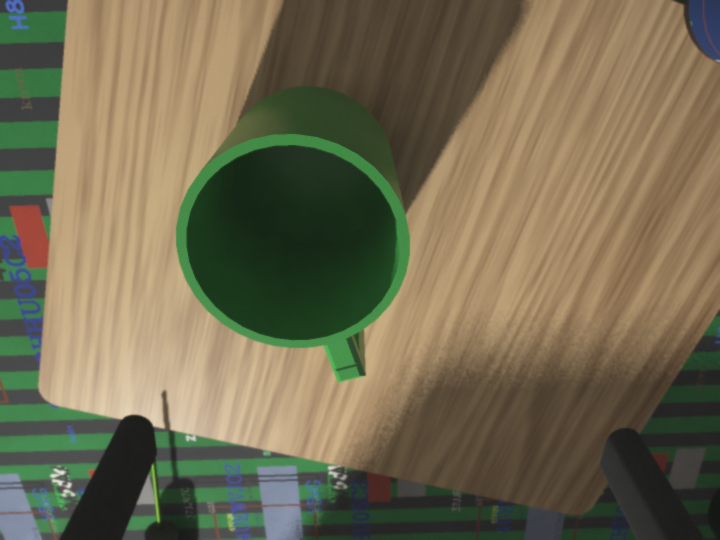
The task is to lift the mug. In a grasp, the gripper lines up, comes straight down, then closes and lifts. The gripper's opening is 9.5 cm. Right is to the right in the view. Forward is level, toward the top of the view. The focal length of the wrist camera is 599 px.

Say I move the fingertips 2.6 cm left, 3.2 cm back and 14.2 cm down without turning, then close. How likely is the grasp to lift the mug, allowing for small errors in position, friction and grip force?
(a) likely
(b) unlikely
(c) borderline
a

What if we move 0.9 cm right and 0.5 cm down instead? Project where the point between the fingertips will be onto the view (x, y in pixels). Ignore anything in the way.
(420, 429)

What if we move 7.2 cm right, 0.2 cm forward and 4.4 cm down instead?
(634, 325)

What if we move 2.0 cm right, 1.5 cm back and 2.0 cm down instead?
(457, 435)

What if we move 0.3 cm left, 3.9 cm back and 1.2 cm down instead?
(365, 529)

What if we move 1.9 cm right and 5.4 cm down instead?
(438, 314)

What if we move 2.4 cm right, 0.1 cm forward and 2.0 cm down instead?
(476, 382)

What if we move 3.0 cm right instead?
(525, 442)

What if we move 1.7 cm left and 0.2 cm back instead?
(300, 450)
